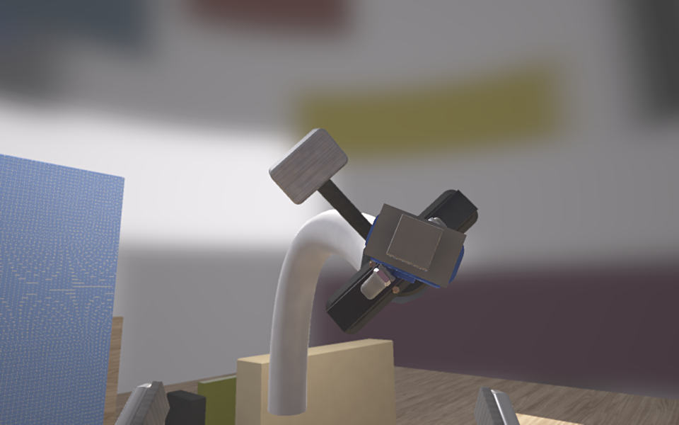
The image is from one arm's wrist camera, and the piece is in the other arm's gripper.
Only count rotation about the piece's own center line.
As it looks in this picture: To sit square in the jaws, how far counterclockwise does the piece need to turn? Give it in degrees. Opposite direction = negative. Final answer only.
-25
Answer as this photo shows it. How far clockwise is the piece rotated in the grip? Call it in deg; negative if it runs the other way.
-25
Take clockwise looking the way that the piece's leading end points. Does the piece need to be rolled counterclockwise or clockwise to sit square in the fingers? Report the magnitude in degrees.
counterclockwise, 25°
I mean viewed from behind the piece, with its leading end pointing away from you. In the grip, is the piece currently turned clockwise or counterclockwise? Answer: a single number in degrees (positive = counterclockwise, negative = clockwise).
-25
